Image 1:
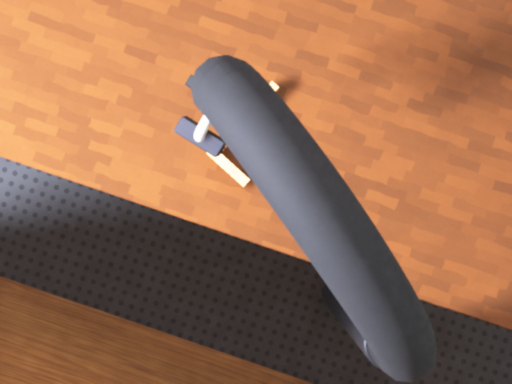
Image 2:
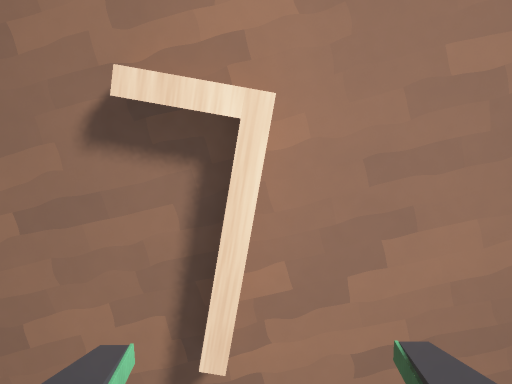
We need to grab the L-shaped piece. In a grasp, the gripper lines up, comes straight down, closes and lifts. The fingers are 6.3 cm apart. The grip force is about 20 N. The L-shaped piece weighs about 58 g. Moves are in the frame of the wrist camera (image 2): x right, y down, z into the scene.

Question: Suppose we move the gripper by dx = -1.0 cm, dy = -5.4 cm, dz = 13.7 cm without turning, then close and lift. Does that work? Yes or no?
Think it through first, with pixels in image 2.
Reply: Open fingertips: (185, 166) and (296, 165)
Their height above the table: 1.0 cm
Way in: clear.
The fingers overlap it by 1.7 cm from their tips.
Width at the pads: 1.6 cm
Once gripped, the pads press on it about 10° from head-on.
Weight: about 58 g
Center of mass: (221, 194), 2.2 cm horizontally from the middle of where it's gripped
The pads can hold that.
Answer: Yes

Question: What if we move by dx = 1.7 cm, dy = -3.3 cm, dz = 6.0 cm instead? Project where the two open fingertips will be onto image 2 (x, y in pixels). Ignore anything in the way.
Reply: (223, 208) and (387, 206)

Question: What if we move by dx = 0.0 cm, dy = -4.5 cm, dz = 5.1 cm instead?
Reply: (174, 177) and (347, 174)
